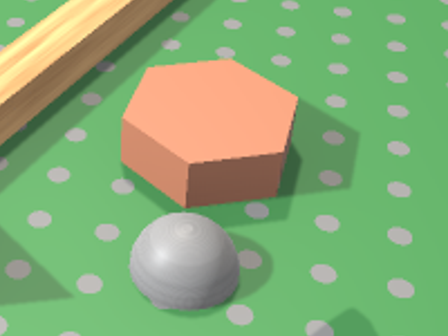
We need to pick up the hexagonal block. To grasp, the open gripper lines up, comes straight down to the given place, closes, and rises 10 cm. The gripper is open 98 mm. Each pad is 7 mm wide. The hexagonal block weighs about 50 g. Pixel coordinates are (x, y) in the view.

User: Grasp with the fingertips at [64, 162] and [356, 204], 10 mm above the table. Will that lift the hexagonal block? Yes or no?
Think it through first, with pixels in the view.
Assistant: Way in: clear.
The fingers overlap it by 10 mm from their tips.
They meet a corner or a slope.
That's too steep for friction to hold.
Answer: No
